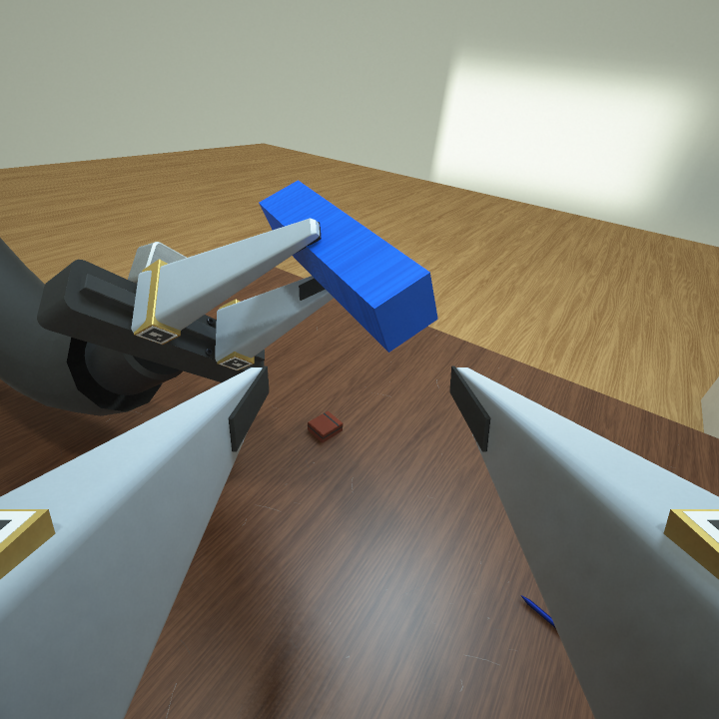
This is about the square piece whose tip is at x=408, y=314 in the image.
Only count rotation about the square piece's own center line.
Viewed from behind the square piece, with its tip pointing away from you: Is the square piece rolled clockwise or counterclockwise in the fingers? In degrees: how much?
counterclockwise, 24°
